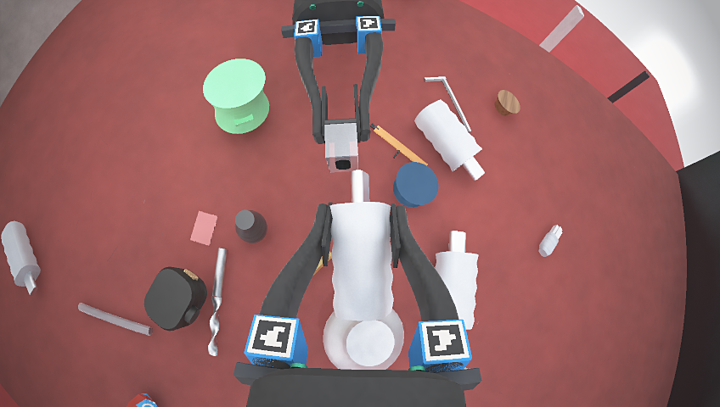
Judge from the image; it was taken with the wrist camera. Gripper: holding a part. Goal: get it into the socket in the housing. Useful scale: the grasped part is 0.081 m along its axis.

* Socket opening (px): (343, 164)
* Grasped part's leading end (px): (360, 173)
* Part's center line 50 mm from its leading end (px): (362, 260)
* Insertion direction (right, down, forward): [-0.06, -0.98, 0.21]
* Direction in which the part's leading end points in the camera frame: [-0.03, -0.99, 0.13]
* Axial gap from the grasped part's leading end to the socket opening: 6.0 mm
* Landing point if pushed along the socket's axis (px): (359, 163)
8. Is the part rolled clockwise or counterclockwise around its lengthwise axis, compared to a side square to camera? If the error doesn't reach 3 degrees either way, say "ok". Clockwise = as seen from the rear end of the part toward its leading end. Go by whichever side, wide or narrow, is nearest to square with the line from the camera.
Counterclockwise
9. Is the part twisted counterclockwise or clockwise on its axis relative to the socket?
Counterclockwise
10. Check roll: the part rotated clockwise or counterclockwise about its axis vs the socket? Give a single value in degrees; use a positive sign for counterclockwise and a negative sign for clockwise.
+21.7
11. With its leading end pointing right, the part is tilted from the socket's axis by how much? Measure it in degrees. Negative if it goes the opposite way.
+1.6
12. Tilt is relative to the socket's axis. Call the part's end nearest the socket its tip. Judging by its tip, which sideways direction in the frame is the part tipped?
Right
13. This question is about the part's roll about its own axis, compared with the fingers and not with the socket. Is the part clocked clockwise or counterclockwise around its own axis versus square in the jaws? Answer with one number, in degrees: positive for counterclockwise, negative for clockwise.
+21.4
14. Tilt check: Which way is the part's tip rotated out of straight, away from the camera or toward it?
The tip is rotated 4.2° toward the camera.
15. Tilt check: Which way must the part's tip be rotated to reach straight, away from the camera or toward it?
The tip must be rotated 4.2° away from the camera.
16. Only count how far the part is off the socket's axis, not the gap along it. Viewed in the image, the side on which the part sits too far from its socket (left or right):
Right
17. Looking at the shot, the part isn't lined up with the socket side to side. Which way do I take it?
Left
